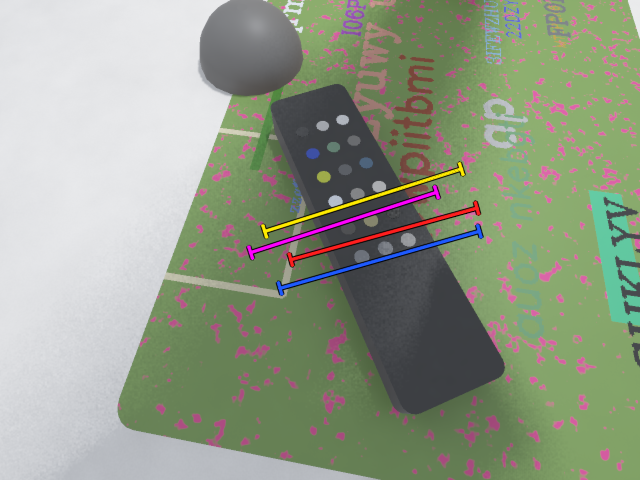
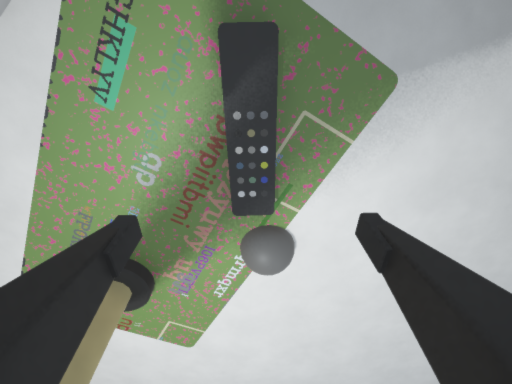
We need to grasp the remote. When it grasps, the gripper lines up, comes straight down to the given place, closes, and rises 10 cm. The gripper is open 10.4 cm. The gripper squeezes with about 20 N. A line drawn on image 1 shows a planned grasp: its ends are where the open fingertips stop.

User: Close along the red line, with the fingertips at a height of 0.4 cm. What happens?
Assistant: It's held firmly, and lifts cleanly.
